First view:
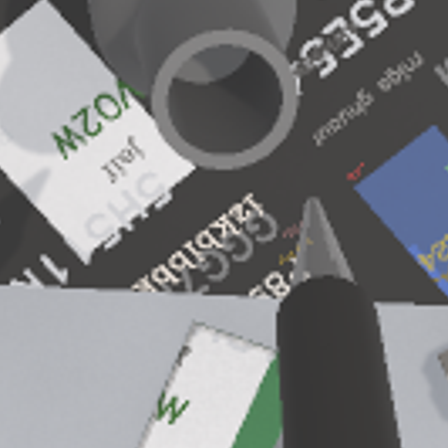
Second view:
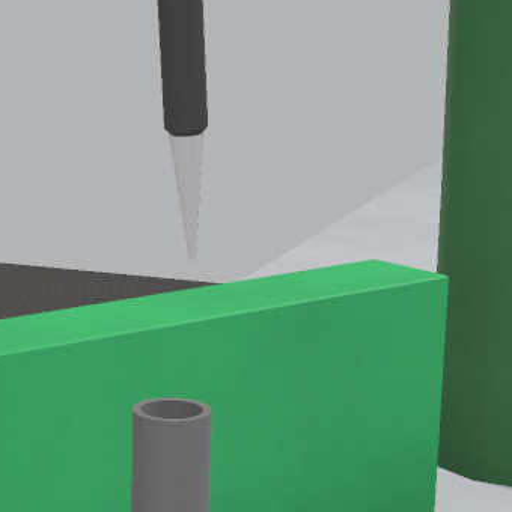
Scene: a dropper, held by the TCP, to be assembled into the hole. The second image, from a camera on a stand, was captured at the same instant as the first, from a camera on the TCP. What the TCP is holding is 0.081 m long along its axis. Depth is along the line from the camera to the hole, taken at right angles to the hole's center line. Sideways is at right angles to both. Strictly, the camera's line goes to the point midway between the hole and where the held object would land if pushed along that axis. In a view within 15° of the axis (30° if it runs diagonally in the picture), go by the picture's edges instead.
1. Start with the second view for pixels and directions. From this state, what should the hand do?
Tilt the dropper's tail end 4° right and 5° away from the camera, pivoting on its tip. Shift the dropper 0.28 cm left and 0.29 cm toward the camera. Then slide it straight in.
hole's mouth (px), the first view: (224, 100)
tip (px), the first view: (312, 203)
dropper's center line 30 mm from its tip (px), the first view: (334, 386)
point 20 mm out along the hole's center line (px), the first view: (253, 184)
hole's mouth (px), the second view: (171, 409)
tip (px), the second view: (192, 259)
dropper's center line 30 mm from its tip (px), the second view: (183, 66)
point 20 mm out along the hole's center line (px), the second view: (173, 285)
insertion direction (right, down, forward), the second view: [0.02, 0.97, 0.24]
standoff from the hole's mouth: 2.36 cm
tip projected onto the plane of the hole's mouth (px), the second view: (189, 404)
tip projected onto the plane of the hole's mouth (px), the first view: (271, 102)
